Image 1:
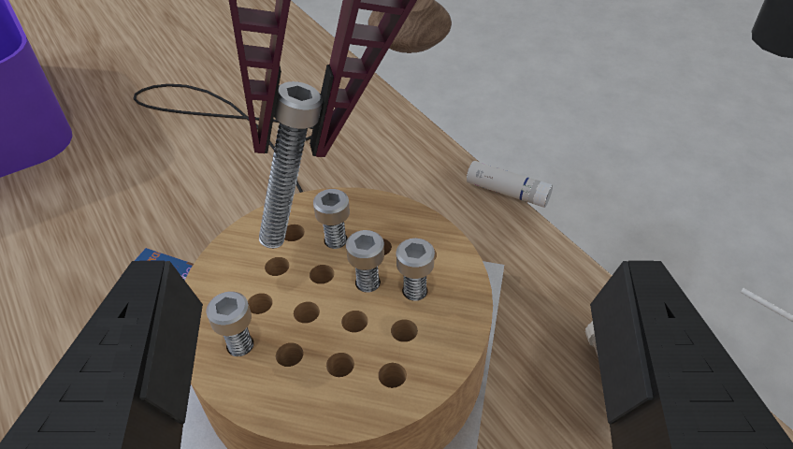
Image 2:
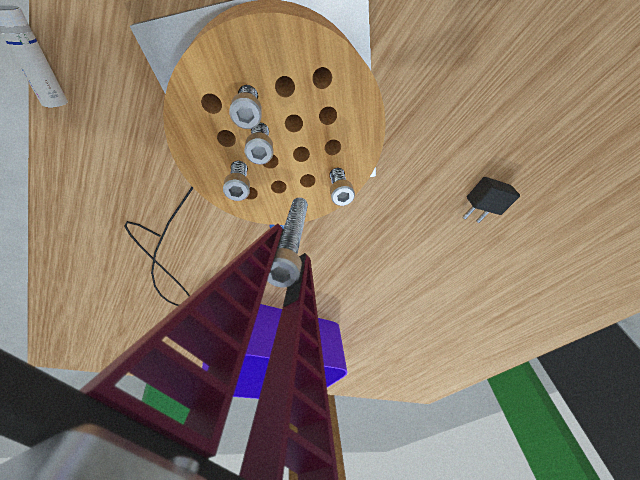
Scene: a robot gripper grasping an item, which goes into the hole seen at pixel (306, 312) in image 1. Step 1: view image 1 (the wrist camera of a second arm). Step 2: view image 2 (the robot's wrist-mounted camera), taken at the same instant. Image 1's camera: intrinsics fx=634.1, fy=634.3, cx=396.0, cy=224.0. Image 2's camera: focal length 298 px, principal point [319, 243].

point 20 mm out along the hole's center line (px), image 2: [303, 171]
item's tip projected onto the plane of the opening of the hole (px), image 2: [296, 172]
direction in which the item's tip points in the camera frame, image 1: [-0.26, 0.72, 0.65]
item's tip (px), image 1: [271, 240]
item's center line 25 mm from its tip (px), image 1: [280, 192]
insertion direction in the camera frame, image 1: [0.02, 0.69, 0.72]
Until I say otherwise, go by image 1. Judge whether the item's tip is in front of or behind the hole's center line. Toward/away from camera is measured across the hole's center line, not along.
behind
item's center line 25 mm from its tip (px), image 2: [294, 224]
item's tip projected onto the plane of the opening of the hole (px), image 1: [284, 295]
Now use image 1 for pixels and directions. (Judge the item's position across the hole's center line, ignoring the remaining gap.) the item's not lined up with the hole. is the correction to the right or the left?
to the right
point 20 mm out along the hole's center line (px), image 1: [300, 282]
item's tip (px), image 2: [299, 204]
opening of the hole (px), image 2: [301, 154]
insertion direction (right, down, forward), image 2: [-0.12, -0.71, 0.69]
